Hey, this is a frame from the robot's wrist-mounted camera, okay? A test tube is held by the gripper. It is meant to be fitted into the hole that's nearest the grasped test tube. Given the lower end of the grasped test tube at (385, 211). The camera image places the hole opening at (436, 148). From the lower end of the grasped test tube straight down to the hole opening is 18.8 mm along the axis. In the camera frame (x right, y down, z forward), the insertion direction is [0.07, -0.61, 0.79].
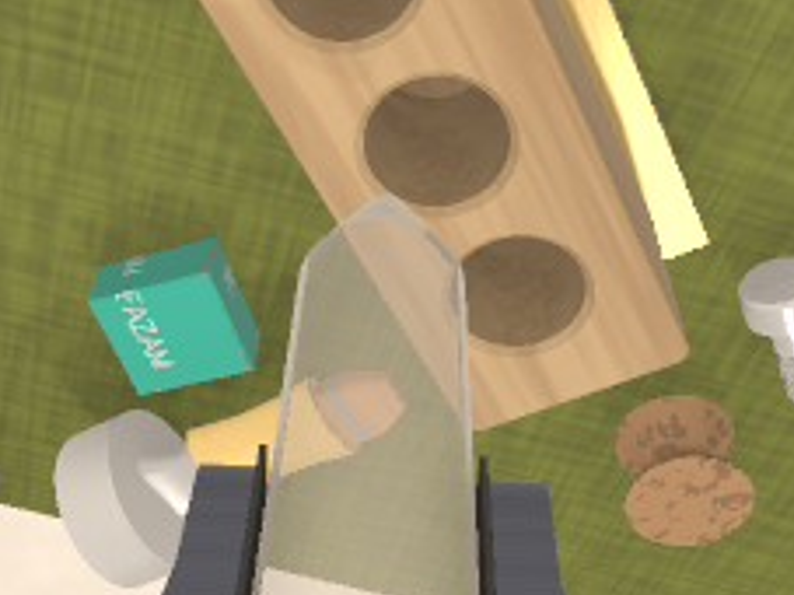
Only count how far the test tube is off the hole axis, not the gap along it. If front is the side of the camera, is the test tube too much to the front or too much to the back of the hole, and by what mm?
Too much to the front, 1.5 mm.
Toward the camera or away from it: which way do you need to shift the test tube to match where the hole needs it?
Away
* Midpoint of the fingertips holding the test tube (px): (371, 492)
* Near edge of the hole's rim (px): (438, 80)
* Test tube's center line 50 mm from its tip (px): (370, 504)
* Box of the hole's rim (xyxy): [363, 80, 510, 211]
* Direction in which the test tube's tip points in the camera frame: [0.07, -0.61, 0.79]
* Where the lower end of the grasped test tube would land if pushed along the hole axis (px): (388, 137)
